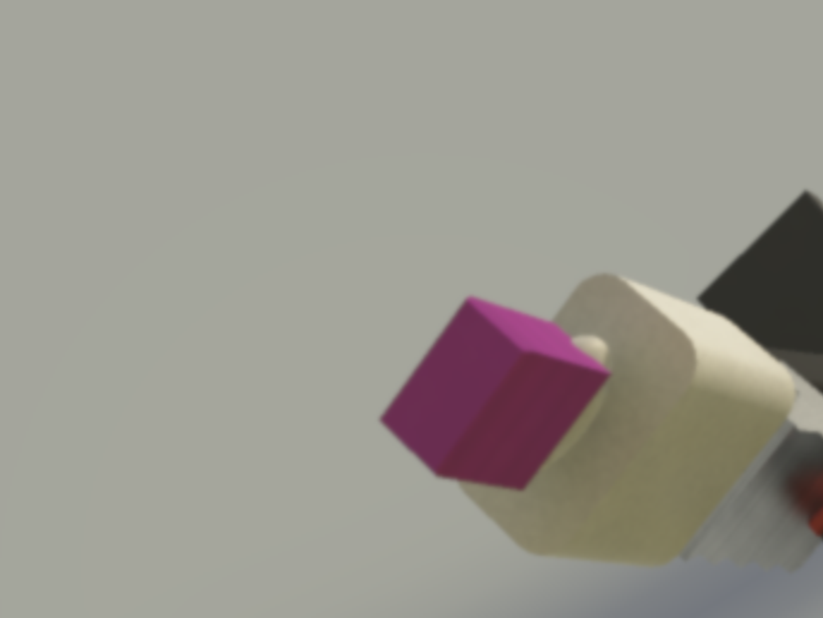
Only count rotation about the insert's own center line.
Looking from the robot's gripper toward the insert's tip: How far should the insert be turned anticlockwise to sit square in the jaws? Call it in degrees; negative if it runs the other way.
9
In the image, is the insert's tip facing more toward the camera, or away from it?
Toward
